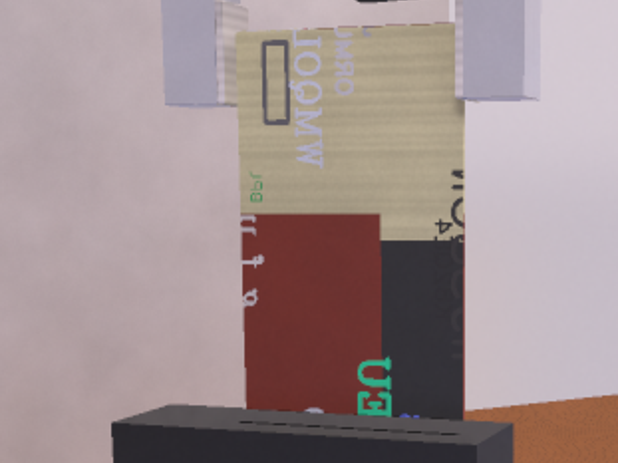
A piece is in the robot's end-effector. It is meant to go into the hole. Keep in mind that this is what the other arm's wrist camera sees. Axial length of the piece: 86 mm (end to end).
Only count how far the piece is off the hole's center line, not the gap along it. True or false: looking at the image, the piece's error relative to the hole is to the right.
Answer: True
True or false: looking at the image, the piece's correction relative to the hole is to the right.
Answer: False
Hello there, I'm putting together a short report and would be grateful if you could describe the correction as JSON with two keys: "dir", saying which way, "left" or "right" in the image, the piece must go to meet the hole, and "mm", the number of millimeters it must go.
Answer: {"dir": "left", "mm": 1}
